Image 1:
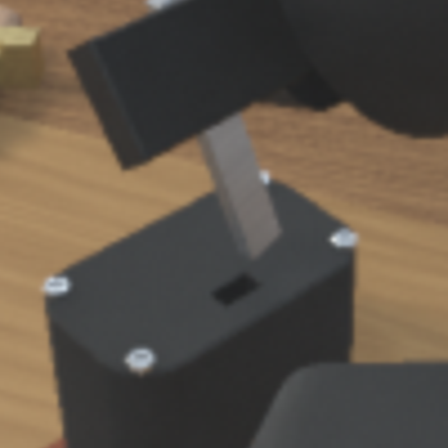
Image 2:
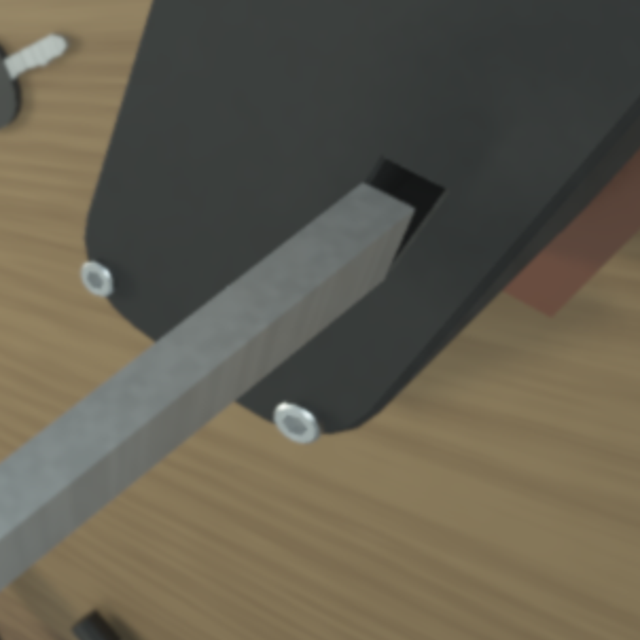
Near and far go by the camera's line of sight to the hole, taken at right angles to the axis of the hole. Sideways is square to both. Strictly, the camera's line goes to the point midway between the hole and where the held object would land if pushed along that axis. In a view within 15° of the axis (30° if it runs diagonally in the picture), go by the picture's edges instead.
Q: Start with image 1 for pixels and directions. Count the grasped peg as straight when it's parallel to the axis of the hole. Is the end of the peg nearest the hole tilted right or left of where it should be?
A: right
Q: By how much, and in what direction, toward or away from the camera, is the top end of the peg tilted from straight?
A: 6° toward the camera
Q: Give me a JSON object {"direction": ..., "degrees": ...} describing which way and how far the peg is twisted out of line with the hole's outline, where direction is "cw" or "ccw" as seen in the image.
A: {"direction": "ccw", "degrees": 5}
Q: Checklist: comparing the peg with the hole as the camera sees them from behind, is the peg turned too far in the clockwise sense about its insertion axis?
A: No
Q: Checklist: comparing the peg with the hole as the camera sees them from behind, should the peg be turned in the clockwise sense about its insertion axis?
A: Yes
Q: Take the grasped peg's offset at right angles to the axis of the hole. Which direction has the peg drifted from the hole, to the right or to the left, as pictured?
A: It has drifted to the right.
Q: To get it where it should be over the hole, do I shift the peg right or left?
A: left
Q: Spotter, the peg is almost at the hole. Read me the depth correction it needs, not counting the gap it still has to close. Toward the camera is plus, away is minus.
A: +2.1 mm
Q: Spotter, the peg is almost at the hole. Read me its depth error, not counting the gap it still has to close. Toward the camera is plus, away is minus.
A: -2.1 mm
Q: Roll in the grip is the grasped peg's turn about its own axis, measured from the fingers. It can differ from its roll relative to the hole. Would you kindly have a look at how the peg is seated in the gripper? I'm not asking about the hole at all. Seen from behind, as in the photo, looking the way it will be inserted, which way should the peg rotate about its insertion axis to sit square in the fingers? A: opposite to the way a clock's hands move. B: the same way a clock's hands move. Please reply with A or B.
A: A
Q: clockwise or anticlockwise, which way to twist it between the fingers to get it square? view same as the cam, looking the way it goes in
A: anticlockwise
